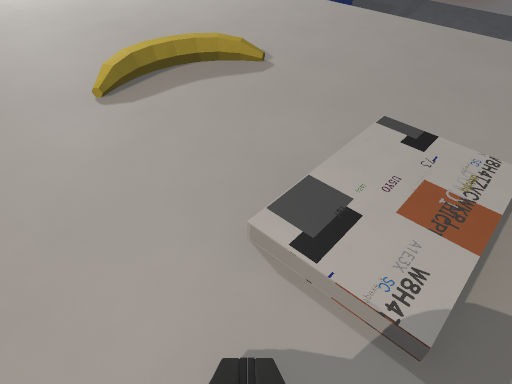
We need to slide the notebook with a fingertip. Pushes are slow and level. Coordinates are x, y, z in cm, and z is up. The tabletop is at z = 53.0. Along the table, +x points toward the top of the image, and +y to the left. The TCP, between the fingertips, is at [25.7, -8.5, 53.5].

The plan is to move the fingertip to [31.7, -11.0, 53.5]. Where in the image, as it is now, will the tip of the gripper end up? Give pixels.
[301, 236]

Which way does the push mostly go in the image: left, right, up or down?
up

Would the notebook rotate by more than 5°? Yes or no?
Yes

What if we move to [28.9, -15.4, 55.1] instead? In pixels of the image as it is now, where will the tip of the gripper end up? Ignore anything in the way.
[424, 264]
